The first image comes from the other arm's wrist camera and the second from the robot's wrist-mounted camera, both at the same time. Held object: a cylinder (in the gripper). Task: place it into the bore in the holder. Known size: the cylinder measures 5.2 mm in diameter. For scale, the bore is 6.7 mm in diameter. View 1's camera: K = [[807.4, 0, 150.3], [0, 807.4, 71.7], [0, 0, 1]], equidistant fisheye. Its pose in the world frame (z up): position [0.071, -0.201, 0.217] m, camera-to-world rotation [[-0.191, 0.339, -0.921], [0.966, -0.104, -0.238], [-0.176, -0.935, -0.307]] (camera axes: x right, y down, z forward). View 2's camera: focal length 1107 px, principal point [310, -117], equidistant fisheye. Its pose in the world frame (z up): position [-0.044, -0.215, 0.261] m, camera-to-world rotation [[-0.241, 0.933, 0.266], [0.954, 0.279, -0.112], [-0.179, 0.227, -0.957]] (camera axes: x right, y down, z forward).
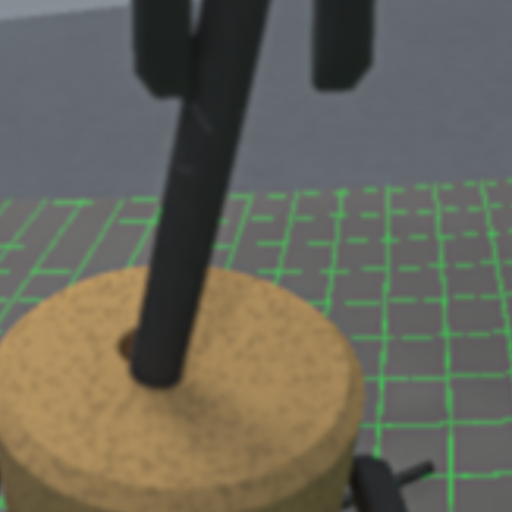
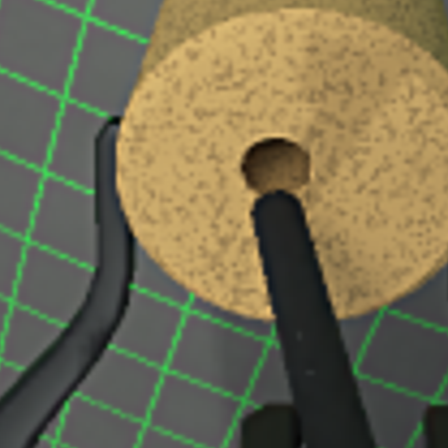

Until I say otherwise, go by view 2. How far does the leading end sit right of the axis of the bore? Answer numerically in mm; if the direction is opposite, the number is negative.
0.3
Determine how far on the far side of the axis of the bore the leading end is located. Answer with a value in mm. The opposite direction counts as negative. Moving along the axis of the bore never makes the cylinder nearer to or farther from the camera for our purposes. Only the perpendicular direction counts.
4.6
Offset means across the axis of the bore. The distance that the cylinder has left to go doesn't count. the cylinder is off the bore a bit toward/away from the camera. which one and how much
away, 4.6 mm
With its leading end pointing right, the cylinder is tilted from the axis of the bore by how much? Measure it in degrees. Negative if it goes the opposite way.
-10
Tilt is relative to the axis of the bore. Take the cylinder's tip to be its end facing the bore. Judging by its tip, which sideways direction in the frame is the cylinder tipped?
Left
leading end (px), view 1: [154, 371]
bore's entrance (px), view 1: [152, 345]
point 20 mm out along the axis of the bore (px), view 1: [152, 164]
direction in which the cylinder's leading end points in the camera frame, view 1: [-0.17, 0.93, 0.33]
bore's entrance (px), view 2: [276, 169]
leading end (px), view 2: [276, 212]
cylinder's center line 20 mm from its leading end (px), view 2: [310, 338]
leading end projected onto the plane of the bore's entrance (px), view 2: [277, 209]
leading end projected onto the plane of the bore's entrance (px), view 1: [154, 376]
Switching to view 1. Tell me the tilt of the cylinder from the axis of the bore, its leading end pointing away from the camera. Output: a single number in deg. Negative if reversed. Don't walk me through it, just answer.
-1
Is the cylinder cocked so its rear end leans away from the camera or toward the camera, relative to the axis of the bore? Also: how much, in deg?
1° away
